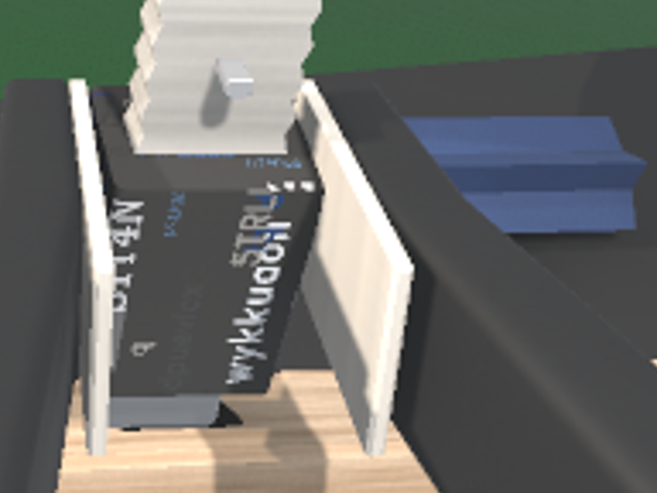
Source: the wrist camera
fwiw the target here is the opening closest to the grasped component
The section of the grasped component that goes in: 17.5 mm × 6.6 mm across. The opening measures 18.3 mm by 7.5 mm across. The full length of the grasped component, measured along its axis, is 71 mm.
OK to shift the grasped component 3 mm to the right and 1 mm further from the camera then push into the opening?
No. Swing the grasped component's rear end 5° to the left and 14° further from the camera, pivoting on its lower end. Then make that move, and push it straight in.

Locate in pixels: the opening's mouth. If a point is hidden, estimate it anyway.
(174, 412)

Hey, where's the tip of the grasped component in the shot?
(150, 408)

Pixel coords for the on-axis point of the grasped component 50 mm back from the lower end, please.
(206, 122)

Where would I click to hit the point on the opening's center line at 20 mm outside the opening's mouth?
(186, 285)

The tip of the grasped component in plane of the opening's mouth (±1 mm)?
Yes

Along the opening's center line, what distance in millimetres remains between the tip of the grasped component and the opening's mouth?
1 mm

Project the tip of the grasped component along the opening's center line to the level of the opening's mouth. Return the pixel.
(149, 414)
